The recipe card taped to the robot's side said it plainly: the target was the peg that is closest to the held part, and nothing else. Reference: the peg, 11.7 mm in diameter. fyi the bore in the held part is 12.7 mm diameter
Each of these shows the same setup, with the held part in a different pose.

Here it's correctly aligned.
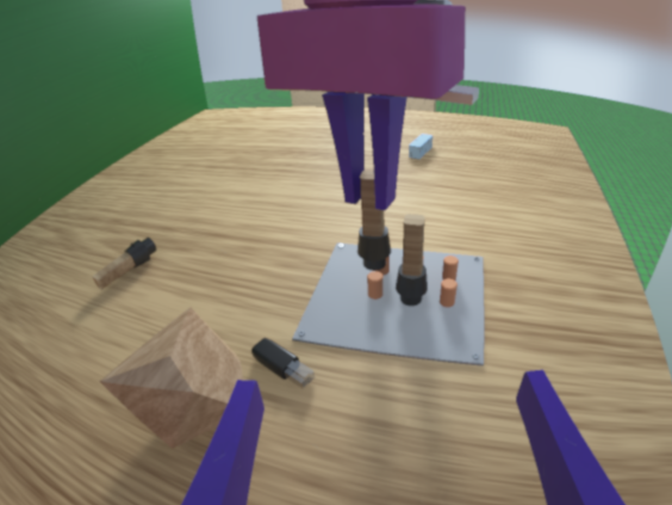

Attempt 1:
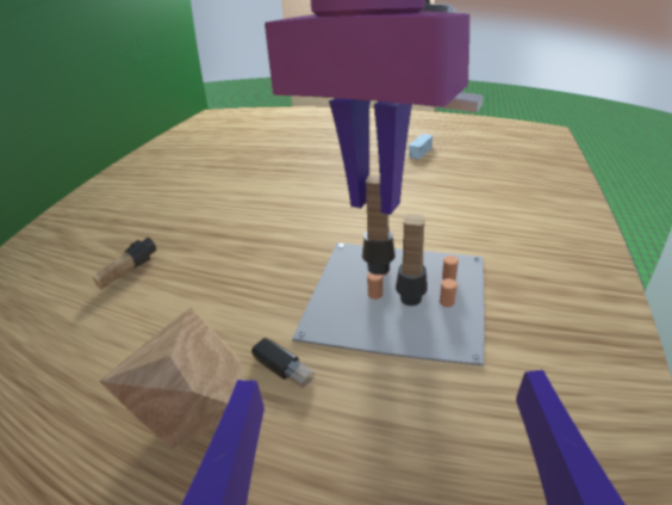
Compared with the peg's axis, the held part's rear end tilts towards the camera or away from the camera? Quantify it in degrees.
2 deg away

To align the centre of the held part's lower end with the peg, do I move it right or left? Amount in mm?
3 mm left
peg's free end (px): (375, 275)
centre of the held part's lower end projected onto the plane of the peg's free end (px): (379, 275)

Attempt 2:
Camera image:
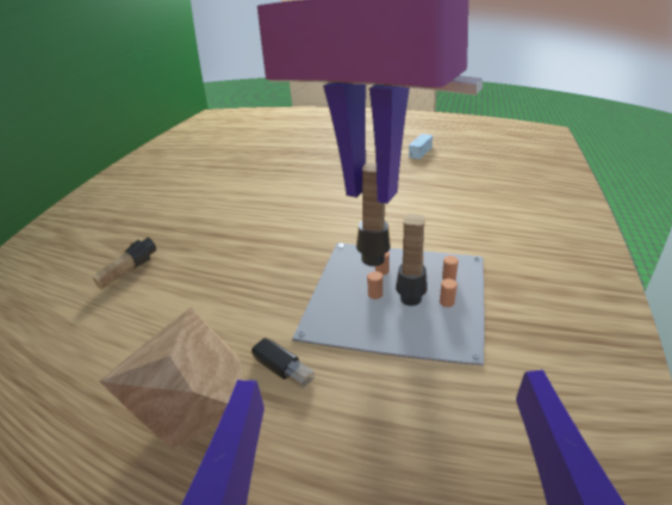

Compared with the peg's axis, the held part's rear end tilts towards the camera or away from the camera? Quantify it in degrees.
1 deg away

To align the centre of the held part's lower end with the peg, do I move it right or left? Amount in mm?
1 mm right
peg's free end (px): (375, 275)
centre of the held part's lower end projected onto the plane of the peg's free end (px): (373, 278)

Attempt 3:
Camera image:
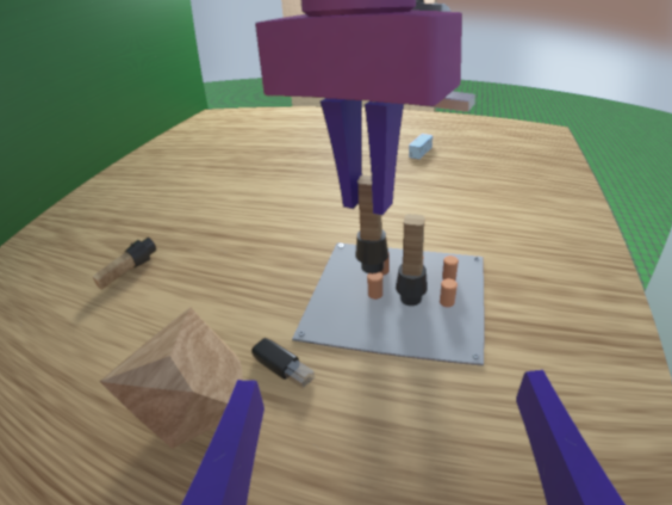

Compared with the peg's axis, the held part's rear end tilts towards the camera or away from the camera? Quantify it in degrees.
0 deg

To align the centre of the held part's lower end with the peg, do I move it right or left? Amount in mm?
2 mm right
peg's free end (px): (375, 275)
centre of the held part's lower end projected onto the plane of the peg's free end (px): (372, 274)

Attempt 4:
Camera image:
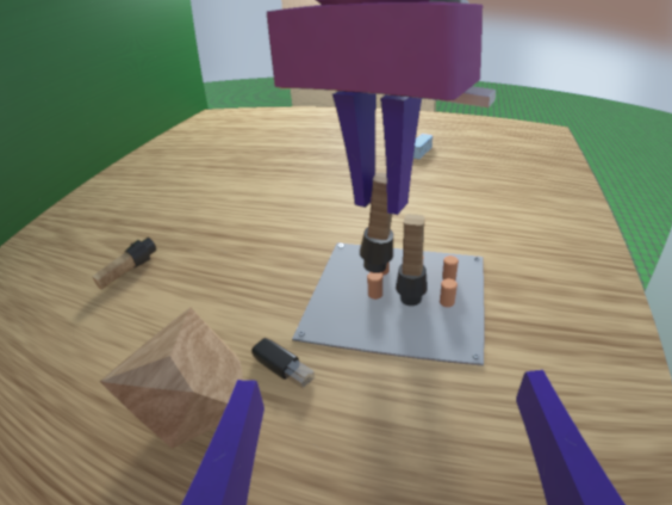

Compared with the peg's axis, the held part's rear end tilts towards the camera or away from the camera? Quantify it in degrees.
3 deg towards

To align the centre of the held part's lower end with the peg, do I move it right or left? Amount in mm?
0 mm
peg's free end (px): (375, 275)
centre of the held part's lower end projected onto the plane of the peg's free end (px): (375, 280)

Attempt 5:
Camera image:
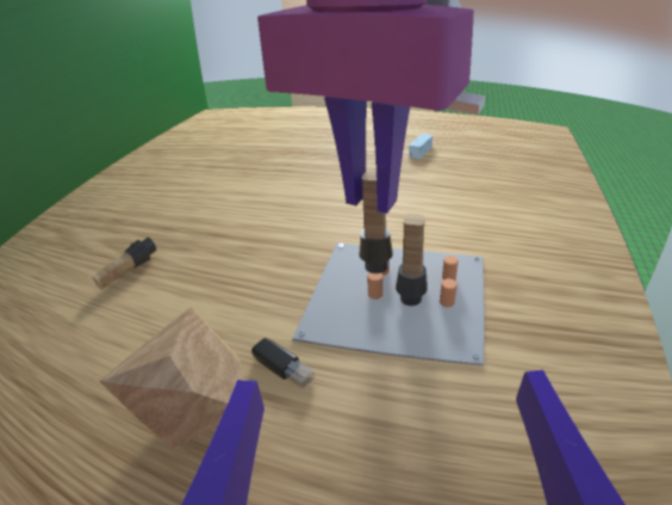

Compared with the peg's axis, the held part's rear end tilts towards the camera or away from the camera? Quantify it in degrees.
2 deg away

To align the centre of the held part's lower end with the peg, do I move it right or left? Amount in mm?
1 mm left
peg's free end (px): (375, 275)
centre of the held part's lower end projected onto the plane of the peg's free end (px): (376, 278)
